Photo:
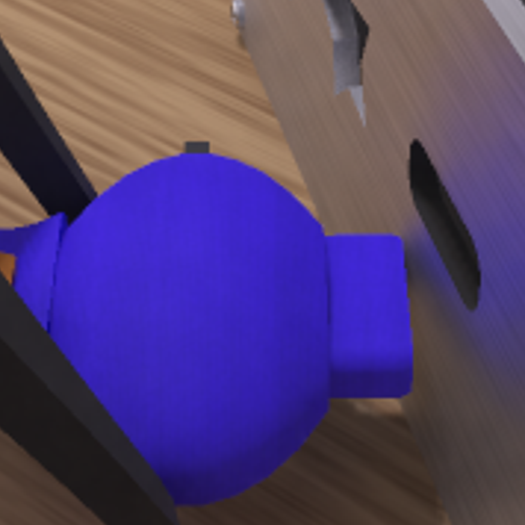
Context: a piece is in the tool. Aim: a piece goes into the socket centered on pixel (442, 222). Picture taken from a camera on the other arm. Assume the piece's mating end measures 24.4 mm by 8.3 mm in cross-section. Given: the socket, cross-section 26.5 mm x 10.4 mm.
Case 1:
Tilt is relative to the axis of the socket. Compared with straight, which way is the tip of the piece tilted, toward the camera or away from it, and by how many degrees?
Toward the camera, 10°
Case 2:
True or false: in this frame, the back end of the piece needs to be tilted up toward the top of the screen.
False
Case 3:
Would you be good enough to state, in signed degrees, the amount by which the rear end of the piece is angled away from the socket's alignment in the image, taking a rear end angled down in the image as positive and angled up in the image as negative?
-8°
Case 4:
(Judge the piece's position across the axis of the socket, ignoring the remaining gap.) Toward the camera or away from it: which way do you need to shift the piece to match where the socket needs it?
Toward
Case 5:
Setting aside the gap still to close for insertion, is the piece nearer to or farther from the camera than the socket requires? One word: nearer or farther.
farther
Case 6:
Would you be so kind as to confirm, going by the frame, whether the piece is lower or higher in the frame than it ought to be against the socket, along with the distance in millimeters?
Lower, 10.4 mm
